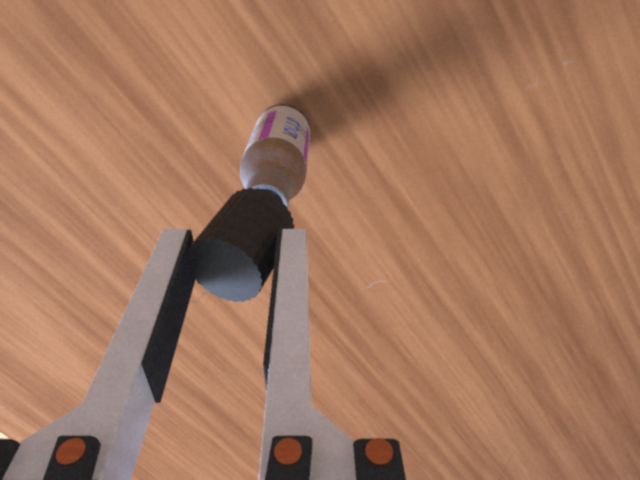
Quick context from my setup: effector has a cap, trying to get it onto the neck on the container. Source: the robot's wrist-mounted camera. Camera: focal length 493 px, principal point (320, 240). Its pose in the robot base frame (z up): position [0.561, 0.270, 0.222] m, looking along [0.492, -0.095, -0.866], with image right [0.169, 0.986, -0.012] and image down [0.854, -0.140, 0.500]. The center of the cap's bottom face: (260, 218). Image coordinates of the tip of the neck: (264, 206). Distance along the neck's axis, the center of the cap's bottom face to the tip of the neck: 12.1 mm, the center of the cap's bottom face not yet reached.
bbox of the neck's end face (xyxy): [241, 184, 287, 226]
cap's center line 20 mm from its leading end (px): (231, 260)
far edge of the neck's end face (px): (259, 226)
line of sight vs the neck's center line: 27°
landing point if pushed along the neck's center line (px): (264, 201)

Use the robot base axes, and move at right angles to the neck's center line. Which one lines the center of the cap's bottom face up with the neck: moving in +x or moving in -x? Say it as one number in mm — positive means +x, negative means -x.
1.7

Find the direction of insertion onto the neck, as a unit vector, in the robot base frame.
[0.00, 0.00, -1.00]

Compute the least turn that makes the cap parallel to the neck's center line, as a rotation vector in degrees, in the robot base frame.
[-18, -5, 0]

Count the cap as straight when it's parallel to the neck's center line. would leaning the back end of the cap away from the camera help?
no

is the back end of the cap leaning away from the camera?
yes

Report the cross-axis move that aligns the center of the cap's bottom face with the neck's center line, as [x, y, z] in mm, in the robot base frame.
[1.7, -0.4, 0.0]

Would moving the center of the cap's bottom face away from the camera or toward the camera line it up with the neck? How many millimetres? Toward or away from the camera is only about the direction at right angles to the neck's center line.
away, 1.7 mm
